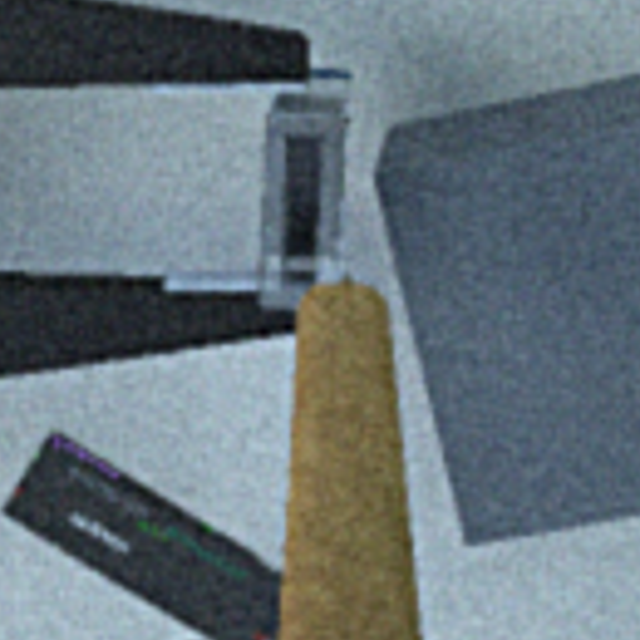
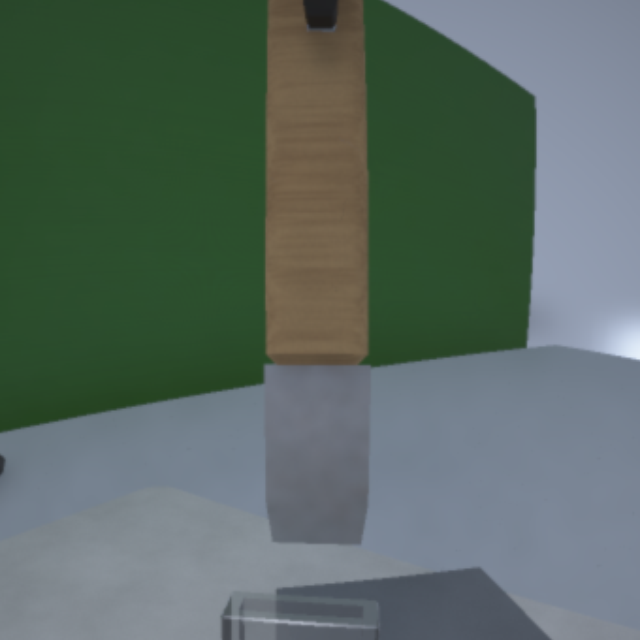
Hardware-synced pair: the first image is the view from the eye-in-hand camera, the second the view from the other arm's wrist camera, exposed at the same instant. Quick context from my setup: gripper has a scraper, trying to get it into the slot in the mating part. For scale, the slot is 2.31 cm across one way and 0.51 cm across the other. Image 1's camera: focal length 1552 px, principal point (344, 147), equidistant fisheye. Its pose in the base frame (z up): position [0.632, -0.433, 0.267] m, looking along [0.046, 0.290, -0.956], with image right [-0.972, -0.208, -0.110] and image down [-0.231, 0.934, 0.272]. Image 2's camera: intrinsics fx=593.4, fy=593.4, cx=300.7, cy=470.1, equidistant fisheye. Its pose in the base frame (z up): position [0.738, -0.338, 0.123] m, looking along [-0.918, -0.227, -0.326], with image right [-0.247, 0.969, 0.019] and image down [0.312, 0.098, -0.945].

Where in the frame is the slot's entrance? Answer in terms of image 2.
(302, 608)
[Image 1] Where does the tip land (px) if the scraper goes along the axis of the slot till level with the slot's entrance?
(341, 230)
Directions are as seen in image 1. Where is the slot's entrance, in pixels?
(301, 214)
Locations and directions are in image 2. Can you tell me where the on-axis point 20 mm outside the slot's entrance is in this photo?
(305, 507)
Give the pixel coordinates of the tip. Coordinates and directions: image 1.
(339, 257)
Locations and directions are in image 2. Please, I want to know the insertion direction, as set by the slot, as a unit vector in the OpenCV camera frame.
[-0.03, 0.97, 0.25]
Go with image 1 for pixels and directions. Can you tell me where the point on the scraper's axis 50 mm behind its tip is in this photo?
(341, 411)
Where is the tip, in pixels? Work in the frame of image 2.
(316, 543)
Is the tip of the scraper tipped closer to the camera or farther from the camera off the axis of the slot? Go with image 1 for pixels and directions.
Farther
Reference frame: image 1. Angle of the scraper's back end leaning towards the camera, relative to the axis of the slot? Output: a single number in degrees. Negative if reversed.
2
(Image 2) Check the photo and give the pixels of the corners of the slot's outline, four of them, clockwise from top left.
(243, 597), (363, 605), (363, 618), (239, 609)
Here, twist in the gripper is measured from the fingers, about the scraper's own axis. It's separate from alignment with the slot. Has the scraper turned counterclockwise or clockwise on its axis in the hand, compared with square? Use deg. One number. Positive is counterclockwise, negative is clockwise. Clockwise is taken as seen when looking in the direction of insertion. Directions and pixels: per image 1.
-2
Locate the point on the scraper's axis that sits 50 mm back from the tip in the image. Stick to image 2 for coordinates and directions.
(317, 274)
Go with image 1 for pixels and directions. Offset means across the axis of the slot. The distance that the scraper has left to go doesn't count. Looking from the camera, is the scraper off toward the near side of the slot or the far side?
Far side
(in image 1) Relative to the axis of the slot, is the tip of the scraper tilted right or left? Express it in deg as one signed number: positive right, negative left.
-2
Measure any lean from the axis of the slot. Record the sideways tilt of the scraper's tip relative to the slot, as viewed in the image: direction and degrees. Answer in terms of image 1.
Left, 2°
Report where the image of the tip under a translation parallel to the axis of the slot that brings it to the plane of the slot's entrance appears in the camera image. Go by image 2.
(314, 595)
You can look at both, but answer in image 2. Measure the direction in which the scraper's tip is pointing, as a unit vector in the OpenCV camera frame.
[0.00, 0.98, 0.21]
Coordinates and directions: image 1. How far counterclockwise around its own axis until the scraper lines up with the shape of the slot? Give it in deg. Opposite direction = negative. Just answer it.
0
